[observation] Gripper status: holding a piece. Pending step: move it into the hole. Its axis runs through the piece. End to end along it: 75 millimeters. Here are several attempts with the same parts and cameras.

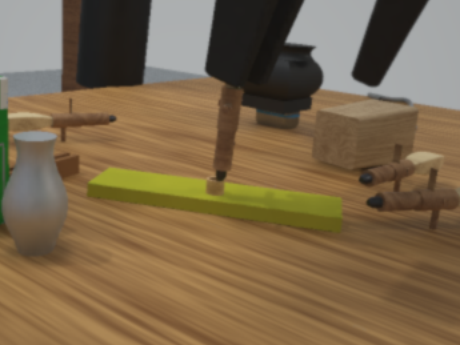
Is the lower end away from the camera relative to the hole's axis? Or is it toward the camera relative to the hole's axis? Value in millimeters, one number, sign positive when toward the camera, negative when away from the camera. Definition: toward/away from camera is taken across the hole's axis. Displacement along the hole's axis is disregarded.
4
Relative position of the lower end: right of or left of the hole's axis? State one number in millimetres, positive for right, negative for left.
2
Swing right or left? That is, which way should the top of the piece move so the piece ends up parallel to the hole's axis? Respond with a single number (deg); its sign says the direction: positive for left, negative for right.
3
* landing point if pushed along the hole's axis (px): (220, 181)

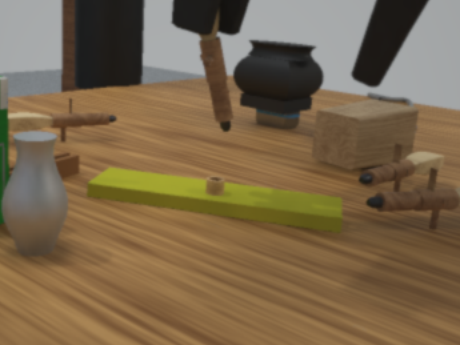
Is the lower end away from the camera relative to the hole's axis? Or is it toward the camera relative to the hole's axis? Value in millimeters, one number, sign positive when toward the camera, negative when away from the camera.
-4
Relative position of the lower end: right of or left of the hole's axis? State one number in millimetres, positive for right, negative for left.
3
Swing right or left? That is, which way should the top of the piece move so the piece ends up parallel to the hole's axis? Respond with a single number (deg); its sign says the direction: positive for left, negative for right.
-14
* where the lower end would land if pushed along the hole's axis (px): (223, 176)

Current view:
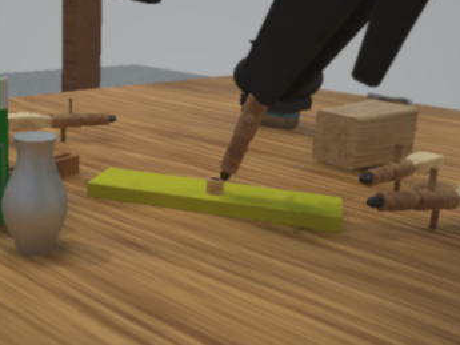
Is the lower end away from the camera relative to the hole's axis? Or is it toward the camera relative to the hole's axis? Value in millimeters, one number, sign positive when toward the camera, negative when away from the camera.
2
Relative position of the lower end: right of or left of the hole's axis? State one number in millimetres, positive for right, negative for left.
3
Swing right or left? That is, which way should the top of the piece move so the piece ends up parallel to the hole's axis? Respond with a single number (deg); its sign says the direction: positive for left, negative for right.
17
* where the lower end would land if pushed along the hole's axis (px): (223, 180)
